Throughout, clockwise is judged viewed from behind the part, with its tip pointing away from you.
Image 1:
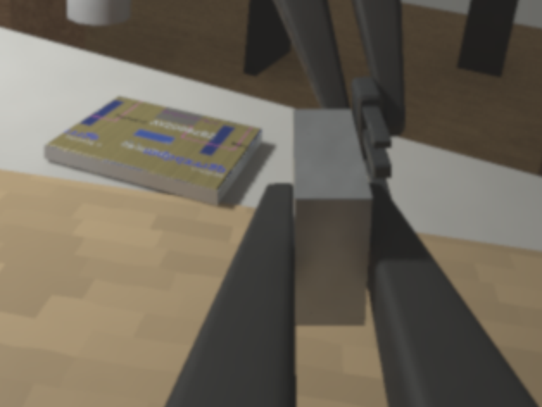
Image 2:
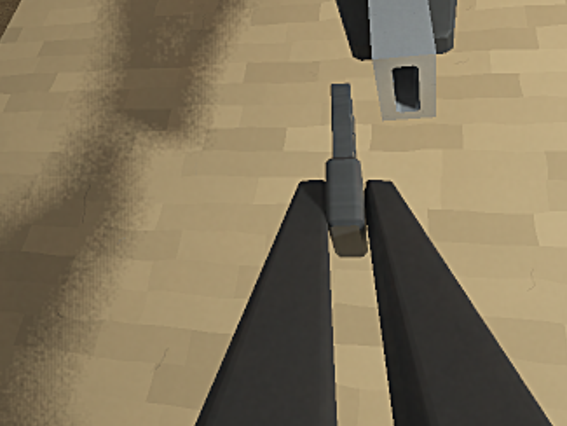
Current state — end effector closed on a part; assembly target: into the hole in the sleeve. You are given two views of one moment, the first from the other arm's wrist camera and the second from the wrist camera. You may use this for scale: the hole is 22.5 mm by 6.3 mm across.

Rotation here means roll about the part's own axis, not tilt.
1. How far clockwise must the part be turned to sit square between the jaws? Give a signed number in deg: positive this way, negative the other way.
7

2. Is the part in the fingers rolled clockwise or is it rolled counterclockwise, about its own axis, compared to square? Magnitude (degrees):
counterclockwise, 7 degrees
